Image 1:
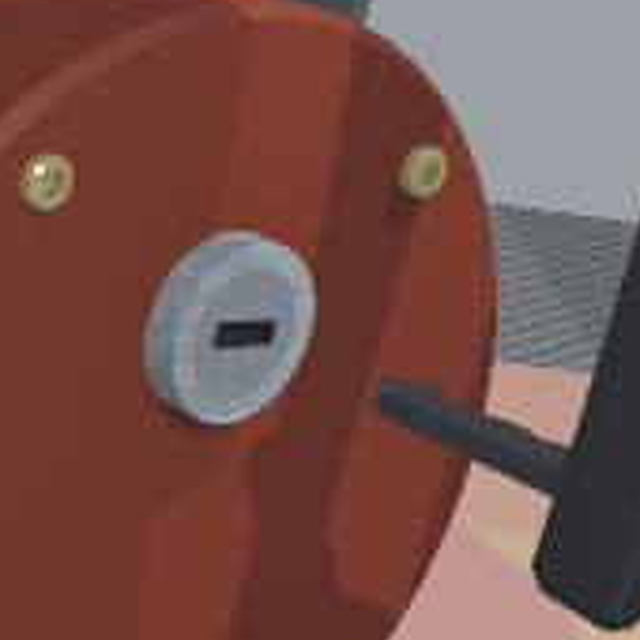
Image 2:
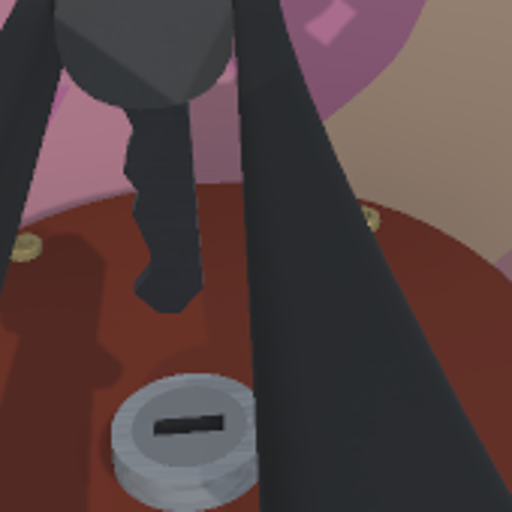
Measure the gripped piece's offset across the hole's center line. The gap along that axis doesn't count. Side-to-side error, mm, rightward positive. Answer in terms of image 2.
-1 mm
